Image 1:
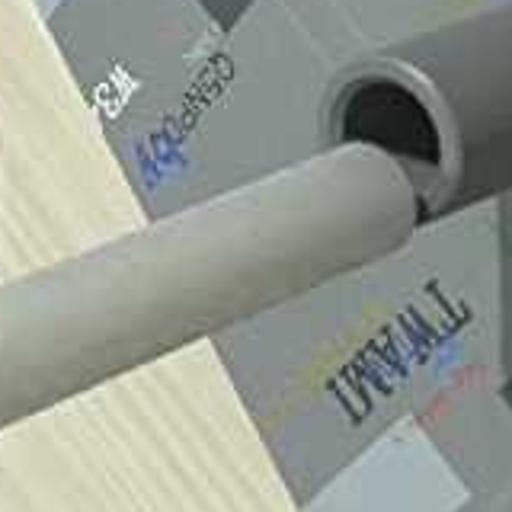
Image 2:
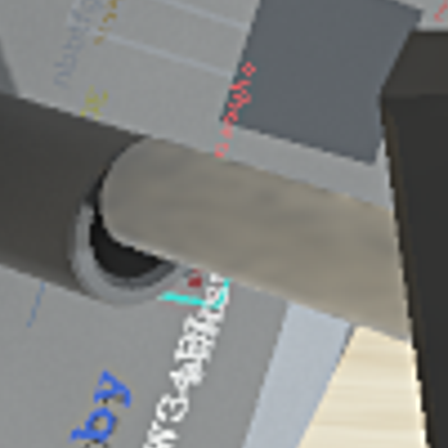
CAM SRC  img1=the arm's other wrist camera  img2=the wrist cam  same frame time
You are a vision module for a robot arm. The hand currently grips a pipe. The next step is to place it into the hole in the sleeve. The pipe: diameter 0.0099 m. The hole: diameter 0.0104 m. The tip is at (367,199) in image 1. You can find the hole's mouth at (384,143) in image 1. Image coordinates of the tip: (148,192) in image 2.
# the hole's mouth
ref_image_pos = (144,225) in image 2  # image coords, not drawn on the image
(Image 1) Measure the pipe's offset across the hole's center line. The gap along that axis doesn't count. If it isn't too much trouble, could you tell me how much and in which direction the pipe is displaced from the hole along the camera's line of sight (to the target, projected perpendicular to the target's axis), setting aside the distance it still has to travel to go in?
2 mm away from the camera

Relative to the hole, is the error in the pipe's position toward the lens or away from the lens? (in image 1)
Away from the lens

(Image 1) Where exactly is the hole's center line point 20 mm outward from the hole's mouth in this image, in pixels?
(221,206)

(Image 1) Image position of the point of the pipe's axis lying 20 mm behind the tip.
(206,268)

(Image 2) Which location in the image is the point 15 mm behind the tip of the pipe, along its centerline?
(265,231)

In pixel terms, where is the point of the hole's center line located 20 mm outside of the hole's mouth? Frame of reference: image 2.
(301,277)

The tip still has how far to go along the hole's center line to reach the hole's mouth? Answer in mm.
2 mm

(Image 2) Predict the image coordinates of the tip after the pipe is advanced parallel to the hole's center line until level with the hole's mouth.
(129,186)

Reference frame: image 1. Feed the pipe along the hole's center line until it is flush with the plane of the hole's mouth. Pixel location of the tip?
(386,191)
